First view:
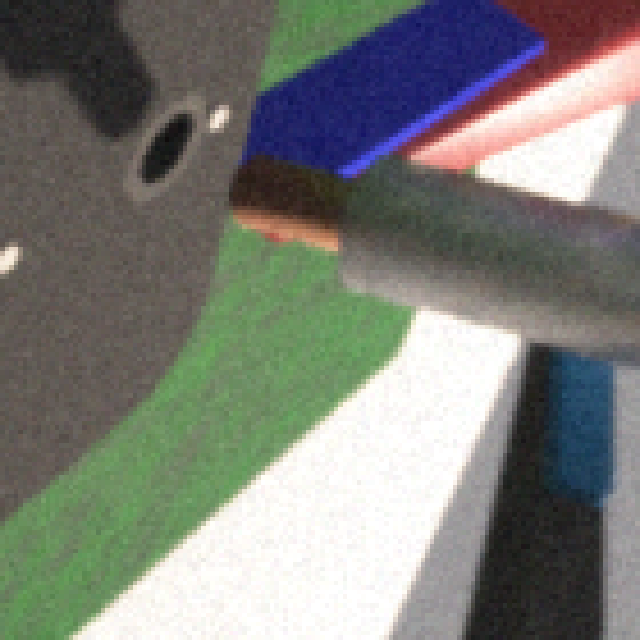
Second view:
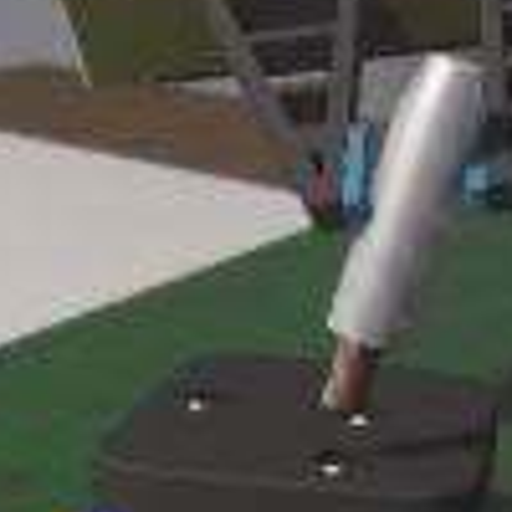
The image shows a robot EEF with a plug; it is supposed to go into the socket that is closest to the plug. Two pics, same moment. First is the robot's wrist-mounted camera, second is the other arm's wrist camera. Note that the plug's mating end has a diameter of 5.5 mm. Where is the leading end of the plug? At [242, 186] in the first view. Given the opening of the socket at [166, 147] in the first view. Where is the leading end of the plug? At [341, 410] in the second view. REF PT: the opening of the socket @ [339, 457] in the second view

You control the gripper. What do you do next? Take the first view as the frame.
Swing the plug's back end 13 degrees toward the bottom of the picture and 8 degrees away from the viewer, pivoting on its tip. Then guide it straight in.
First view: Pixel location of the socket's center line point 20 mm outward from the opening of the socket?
[387, 276]
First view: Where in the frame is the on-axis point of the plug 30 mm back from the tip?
[614, 286]
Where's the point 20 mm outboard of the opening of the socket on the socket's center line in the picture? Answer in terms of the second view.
[348, 307]
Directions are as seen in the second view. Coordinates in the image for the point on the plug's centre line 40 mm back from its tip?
[440, 114]
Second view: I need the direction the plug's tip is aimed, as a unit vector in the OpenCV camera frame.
[-0.32, 0.89, 0.32]
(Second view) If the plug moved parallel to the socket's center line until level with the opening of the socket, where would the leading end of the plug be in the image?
[338, 458]
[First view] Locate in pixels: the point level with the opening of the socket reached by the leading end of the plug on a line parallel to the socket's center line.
[171, 145]
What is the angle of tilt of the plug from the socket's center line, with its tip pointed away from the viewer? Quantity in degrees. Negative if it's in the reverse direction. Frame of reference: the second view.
5
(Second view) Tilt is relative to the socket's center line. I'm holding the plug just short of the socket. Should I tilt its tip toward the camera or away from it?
Toward the camera.
